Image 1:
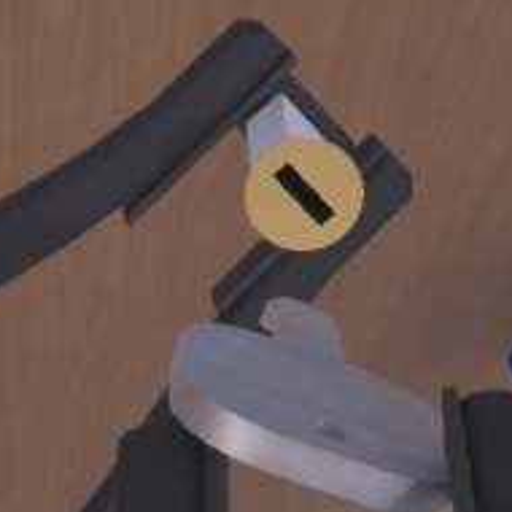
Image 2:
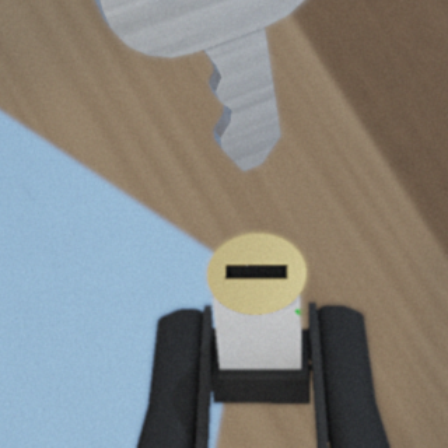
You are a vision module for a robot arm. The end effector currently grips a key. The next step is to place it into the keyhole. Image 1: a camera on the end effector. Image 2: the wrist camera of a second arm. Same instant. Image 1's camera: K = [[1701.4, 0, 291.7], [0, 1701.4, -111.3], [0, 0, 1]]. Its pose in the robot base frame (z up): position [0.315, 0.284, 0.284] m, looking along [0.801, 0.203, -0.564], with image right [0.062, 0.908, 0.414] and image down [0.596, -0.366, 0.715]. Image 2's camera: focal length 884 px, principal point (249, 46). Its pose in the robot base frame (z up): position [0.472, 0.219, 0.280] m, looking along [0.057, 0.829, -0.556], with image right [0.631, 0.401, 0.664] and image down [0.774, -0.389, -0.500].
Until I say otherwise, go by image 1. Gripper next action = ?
Swing the key's back end 8 degrees farther from the camera, pivoting on its tip. Roll it 28 degrees clockwise, as seen from its back end. Shift the key 0.0034 m right and 0.0024 m closer to the camera. Then guide it straight in.
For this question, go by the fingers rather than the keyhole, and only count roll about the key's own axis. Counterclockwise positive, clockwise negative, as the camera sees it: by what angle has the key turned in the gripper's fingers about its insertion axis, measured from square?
-25°
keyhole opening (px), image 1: (304, 194)
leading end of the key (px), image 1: (291, 309)
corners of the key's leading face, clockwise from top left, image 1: (283, 295), (306, 303), (299, 322), (276, 314)
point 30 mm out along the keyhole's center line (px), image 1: (321, 296)
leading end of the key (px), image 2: (249, 163)
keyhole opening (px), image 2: (256, 272)
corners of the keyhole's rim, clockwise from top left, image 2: (225, 264), (287, 264), (287, 279), (224, 279)
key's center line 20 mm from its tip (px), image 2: (224, 25)
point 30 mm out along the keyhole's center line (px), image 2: (247, 120)
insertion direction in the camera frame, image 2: [0.04, 0.79, 0.61]
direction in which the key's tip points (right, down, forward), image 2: [0.14, 0.84, 0.52]
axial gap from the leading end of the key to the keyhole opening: 0.0267 m
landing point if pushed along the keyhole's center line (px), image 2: (256, 296)
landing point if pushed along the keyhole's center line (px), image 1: (279, 216)
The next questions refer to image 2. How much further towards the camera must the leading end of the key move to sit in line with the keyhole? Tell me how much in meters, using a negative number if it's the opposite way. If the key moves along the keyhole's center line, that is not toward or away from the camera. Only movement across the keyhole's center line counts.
-0.0042
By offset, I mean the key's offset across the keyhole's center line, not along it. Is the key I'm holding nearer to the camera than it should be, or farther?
It's nearer than it should be.
